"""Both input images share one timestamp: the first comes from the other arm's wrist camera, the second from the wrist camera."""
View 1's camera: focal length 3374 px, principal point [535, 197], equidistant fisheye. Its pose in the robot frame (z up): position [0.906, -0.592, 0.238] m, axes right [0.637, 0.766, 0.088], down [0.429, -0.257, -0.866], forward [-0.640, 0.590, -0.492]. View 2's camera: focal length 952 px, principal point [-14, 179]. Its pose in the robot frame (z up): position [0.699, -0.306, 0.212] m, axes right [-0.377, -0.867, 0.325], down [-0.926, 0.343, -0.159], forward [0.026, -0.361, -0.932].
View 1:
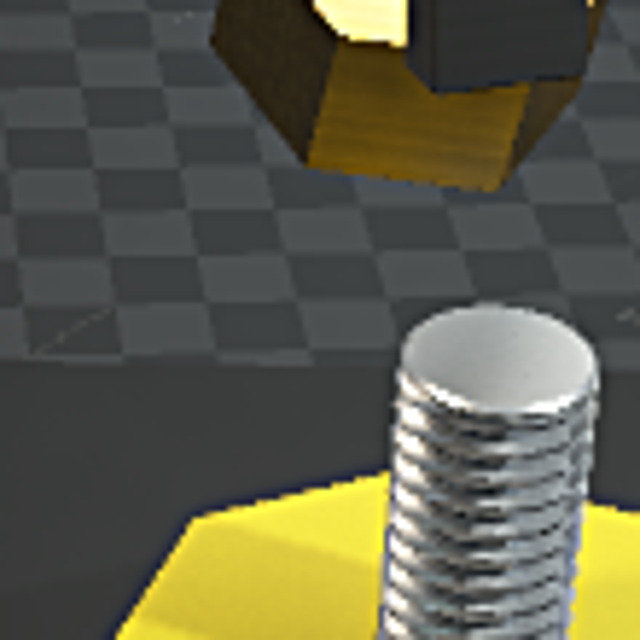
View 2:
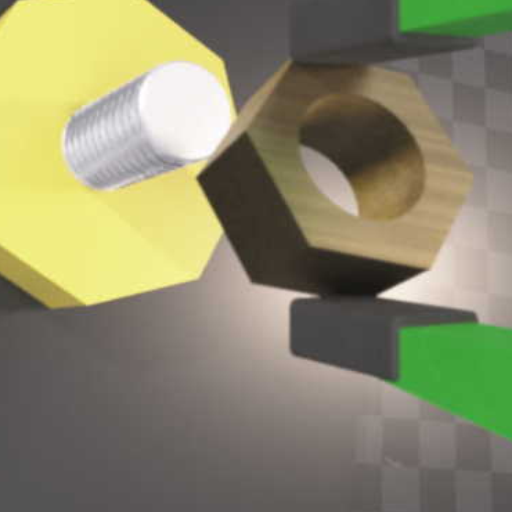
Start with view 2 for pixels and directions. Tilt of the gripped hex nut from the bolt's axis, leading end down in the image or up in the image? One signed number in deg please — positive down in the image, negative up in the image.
15.4
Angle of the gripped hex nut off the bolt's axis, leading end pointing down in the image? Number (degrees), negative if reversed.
15.4
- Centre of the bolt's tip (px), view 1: [500, 355]
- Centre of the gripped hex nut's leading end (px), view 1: [394, 70]
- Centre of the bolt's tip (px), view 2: [187, 110]
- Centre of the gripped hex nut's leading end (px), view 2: [300, 200]
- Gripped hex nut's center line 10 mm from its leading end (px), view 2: [335, 174]
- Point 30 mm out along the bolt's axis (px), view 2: [289, 65]
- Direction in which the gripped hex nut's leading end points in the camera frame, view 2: [-0.24, 0.41, 0.88]
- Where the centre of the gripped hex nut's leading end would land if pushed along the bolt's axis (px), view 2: [226, 216]
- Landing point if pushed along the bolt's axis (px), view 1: [380, 258]
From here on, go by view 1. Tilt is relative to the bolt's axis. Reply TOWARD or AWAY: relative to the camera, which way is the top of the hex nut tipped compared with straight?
TOWARD
